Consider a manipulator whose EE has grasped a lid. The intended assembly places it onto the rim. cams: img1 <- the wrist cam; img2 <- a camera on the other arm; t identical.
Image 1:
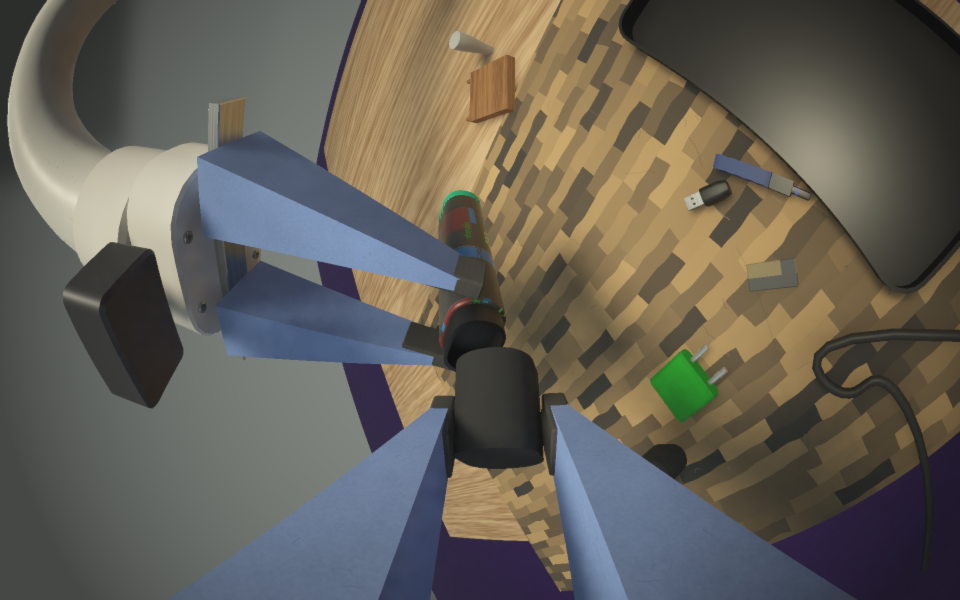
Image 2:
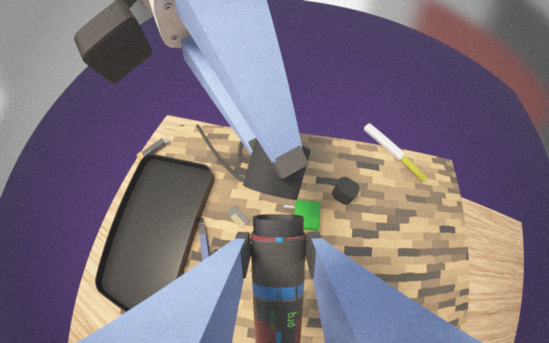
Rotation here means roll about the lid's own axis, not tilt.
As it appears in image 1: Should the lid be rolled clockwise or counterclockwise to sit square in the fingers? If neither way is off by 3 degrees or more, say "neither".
Clockwise
